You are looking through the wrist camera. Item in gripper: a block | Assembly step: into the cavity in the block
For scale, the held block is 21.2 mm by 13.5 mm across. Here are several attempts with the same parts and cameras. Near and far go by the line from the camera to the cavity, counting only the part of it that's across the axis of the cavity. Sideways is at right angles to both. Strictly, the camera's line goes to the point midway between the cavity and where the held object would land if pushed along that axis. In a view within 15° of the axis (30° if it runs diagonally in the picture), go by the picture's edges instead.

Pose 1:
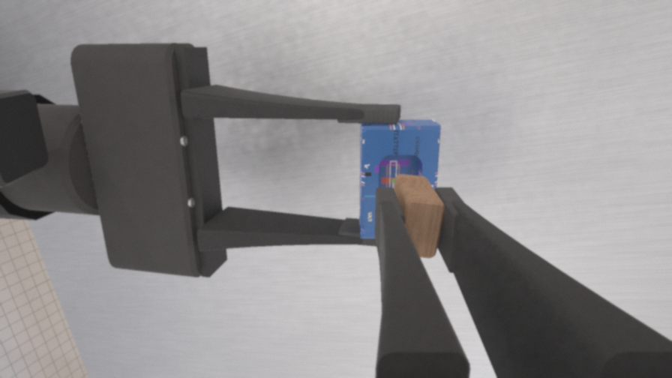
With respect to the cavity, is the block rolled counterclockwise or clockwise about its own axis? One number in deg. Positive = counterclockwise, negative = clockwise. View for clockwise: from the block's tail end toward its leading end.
-7
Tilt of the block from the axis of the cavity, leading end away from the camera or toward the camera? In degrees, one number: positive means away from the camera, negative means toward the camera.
0
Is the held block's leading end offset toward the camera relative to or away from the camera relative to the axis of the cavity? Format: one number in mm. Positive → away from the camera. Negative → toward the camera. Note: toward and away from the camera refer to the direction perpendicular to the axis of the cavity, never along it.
-2
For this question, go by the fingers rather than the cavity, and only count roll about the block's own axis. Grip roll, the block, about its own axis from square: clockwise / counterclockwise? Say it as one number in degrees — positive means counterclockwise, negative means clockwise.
-7
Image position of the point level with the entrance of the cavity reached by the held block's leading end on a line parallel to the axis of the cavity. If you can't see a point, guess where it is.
x=399, y=179

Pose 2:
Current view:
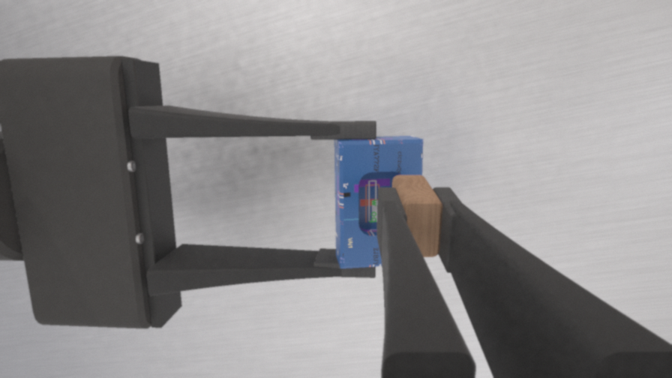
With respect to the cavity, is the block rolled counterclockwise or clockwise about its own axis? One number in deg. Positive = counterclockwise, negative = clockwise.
0
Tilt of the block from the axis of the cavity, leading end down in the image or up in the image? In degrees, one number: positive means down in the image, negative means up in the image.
-6
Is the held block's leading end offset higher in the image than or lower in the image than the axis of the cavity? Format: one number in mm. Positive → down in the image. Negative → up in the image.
-4
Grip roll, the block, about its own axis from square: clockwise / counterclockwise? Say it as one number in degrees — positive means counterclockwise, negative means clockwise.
0
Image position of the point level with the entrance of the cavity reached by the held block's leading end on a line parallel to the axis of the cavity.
x=402, y=194

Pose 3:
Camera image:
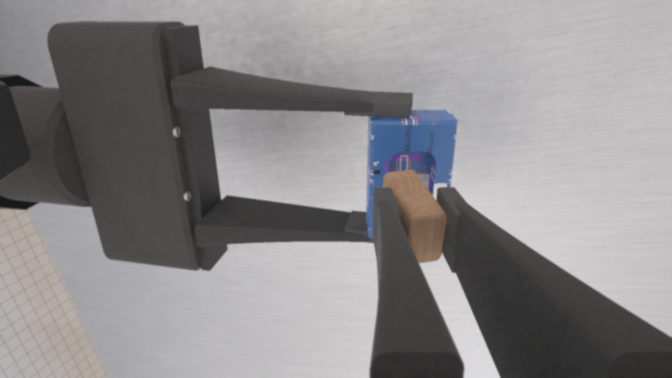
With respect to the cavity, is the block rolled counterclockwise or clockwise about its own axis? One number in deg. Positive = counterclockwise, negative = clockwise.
0
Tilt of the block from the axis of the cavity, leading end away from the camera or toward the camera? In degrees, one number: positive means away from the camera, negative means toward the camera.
-12
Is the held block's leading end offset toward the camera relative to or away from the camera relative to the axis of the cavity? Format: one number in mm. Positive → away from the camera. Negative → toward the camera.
-4
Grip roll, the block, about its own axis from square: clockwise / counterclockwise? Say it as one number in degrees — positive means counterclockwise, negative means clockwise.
-1
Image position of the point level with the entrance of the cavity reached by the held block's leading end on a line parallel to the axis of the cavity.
x=393, y=177

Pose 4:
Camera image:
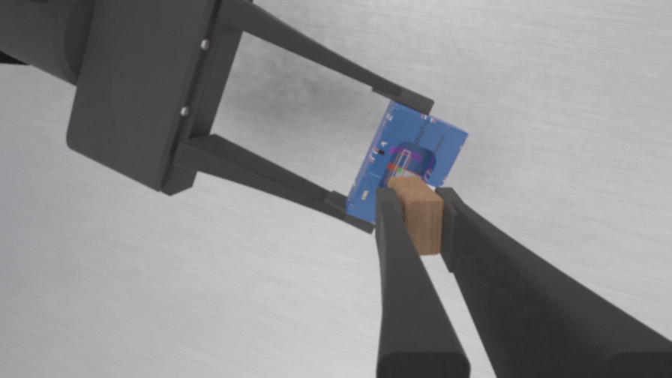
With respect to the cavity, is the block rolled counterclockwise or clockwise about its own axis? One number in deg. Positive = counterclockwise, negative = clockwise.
23
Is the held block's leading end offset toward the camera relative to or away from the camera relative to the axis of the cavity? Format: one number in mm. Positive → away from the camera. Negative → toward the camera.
2
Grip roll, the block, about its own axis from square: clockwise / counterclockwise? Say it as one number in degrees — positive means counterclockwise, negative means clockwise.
0
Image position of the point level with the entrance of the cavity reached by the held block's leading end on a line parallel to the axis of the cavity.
x=396, y=183

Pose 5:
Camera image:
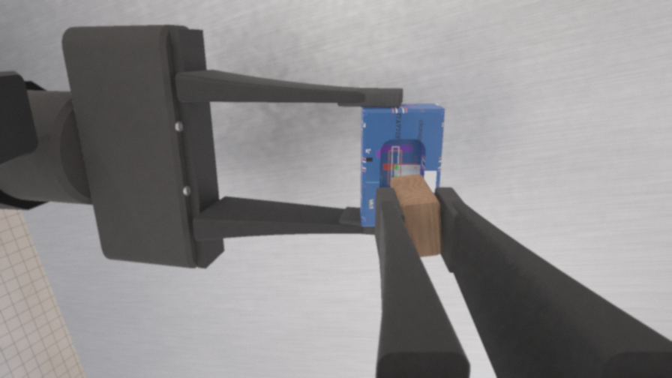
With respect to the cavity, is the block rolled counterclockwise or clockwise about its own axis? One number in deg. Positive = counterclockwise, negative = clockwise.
7
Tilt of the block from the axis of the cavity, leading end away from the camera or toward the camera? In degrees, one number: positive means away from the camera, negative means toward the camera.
0
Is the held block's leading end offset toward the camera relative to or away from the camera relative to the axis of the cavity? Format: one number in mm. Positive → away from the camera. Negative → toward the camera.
5
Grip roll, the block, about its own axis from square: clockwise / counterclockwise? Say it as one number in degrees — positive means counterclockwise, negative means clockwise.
7
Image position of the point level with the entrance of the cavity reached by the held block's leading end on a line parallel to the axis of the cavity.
x=400, y=182

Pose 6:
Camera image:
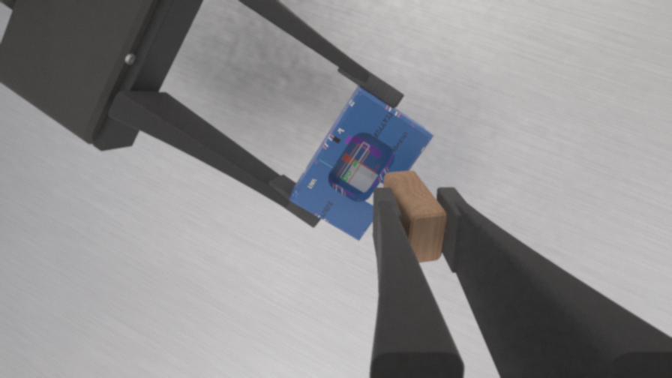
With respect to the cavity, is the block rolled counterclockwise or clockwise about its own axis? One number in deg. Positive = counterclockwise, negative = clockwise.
33
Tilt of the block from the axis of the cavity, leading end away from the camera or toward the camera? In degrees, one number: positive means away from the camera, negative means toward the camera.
-16
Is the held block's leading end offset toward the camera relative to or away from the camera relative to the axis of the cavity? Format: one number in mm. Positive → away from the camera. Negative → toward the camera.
12
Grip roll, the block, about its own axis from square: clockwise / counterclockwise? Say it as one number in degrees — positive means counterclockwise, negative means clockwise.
-1
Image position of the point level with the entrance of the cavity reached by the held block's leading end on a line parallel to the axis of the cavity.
x=395, y=187

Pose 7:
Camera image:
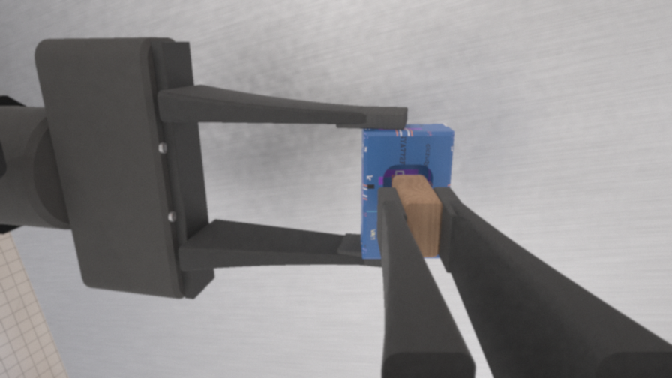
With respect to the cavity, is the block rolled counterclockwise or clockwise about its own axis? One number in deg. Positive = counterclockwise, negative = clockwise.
0
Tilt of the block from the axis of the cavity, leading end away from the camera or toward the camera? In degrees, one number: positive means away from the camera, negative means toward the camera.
0
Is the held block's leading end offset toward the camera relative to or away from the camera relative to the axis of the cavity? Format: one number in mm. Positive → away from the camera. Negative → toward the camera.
0
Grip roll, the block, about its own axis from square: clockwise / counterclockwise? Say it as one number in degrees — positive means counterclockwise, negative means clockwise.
0
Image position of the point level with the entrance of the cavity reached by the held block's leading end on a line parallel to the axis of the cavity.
x=407, y=197

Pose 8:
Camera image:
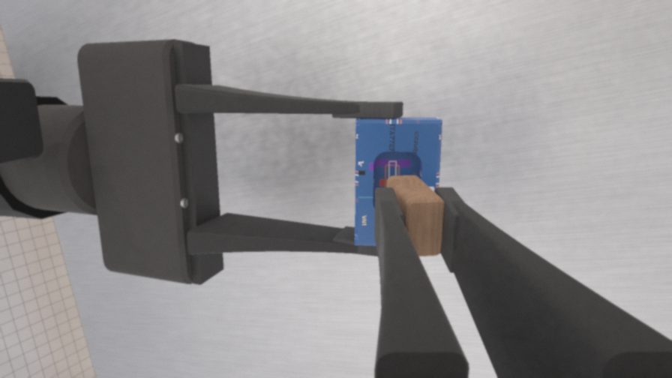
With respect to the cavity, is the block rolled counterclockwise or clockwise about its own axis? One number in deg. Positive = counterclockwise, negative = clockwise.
0
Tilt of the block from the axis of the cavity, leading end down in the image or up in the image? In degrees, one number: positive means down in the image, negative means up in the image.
-4
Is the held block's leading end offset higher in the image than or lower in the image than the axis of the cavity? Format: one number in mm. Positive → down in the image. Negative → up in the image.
5
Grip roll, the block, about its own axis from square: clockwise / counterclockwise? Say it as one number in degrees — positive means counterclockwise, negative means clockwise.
0
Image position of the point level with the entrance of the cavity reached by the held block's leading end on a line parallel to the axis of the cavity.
x=401, y=194
